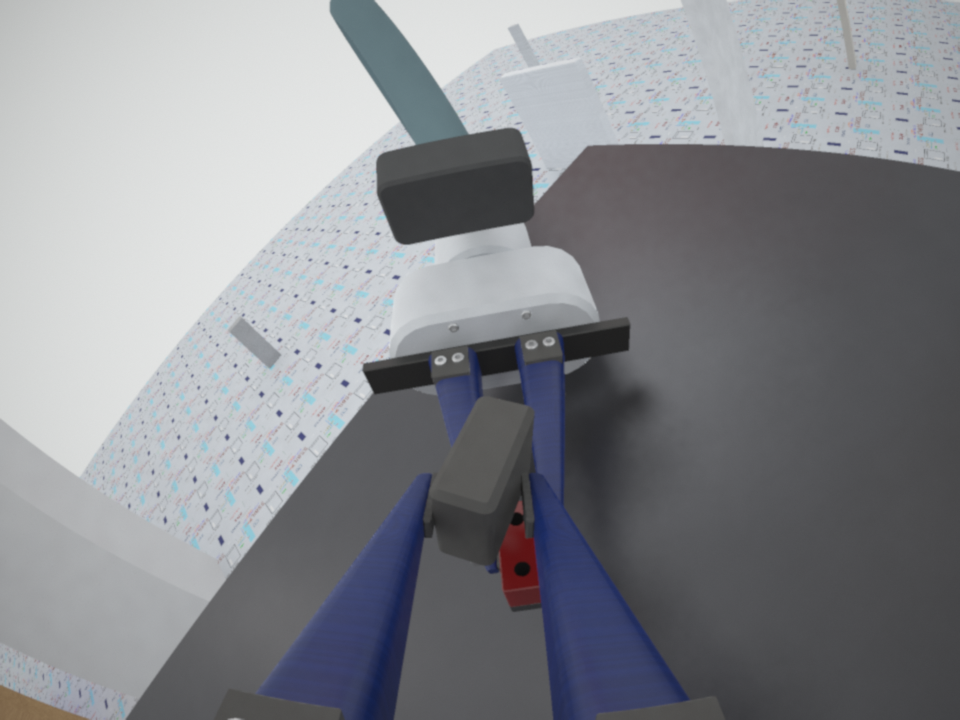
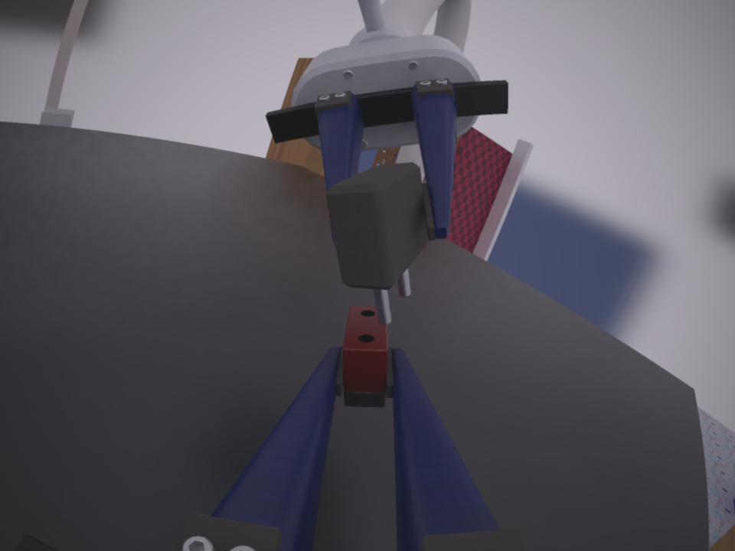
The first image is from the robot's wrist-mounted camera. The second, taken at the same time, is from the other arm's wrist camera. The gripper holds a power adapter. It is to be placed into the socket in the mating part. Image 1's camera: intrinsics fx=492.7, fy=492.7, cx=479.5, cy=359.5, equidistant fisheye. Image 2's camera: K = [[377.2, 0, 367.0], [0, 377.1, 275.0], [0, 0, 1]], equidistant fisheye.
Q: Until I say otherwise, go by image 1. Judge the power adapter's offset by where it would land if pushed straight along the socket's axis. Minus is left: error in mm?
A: -9.4 mm

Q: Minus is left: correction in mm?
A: 9.4 mm

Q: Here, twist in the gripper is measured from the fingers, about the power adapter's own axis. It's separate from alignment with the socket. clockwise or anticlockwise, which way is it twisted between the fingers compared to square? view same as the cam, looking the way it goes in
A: clockwise

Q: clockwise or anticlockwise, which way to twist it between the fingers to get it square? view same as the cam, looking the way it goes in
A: anticlockwise

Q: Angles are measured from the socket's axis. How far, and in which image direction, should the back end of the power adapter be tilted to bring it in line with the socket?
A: 10° to the left

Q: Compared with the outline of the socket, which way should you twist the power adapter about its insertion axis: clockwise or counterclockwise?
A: Twist it counterclockwise.

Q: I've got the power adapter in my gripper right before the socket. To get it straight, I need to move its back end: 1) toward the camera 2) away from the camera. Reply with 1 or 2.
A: 1

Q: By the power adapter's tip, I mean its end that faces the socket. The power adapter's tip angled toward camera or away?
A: toward

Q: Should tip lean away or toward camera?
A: away
